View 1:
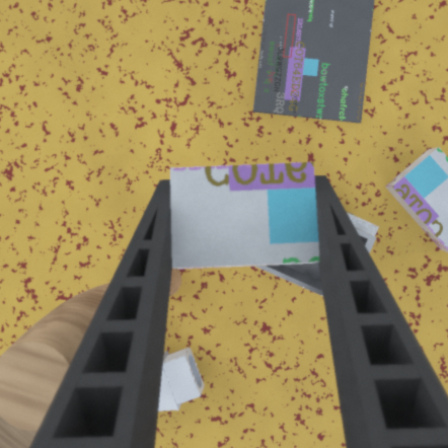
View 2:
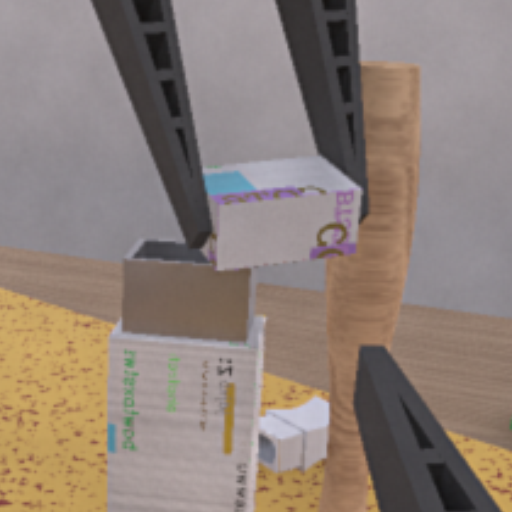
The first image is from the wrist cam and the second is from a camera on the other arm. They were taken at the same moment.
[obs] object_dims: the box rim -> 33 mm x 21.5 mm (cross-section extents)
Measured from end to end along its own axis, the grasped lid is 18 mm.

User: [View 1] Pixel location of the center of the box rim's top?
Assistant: x=307, y=248
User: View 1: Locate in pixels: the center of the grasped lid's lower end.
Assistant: x=244, y=220
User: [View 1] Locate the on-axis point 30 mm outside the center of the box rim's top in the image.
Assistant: x=313, y=262
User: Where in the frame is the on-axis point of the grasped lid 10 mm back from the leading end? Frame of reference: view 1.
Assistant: x=244, y=217
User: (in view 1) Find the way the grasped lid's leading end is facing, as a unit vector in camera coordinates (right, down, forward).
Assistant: [0.00, 0.17, 0.98]
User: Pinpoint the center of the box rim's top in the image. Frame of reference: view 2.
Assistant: x=192, y=252
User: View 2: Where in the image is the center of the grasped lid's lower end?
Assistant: x=268, y=242
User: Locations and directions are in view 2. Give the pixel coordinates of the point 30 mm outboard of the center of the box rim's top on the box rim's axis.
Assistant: x=196, y=138
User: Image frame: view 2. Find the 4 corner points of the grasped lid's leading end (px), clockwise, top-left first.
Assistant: x=186, y=231, x=315, y=216, x=355, y=254, x=216, y=272
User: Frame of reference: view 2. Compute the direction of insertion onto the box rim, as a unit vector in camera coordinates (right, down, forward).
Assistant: [-0.02, 0.94, 0.34]
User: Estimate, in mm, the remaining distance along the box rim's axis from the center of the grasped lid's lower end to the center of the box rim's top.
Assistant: 4 mm
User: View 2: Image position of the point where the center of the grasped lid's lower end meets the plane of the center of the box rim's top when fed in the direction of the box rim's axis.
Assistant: x=267, y=258
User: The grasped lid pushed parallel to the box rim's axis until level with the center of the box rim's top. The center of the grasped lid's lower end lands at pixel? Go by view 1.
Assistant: x=245, y=219
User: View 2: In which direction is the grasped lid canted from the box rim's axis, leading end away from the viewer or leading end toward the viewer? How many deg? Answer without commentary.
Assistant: 10° away
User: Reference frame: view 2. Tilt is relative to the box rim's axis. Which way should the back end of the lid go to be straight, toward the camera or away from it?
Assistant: Away from the camera, by 10°.
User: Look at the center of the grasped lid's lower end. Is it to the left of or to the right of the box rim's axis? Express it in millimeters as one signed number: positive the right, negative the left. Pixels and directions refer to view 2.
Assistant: +20
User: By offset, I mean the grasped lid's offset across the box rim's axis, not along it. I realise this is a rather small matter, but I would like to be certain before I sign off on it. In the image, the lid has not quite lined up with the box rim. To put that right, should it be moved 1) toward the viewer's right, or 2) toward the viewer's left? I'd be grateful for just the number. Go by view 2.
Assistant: 2
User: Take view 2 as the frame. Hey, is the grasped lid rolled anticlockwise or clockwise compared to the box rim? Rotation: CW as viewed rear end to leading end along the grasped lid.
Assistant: Anticlockwise
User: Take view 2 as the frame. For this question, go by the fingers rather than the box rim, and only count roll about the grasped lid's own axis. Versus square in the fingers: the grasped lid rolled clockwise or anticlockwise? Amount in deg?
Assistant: 1° anticlockwise
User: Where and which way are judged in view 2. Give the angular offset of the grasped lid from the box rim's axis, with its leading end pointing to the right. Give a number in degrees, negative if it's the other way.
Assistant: +1
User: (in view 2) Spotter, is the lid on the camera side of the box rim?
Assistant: Yes
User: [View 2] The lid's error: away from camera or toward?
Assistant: Toward the camera.
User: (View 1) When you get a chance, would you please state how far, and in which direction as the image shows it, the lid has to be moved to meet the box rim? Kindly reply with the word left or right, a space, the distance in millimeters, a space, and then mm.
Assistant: right 18 mm
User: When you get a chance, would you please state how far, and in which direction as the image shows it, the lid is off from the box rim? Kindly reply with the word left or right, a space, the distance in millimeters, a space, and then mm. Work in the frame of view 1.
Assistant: left 18 mm
